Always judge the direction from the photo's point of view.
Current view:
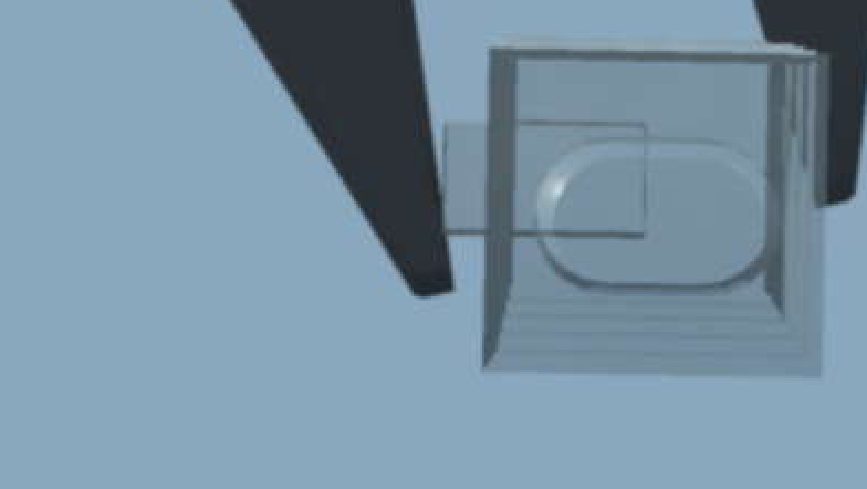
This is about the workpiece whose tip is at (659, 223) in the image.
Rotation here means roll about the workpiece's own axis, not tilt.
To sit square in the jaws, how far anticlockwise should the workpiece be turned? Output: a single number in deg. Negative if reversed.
+14
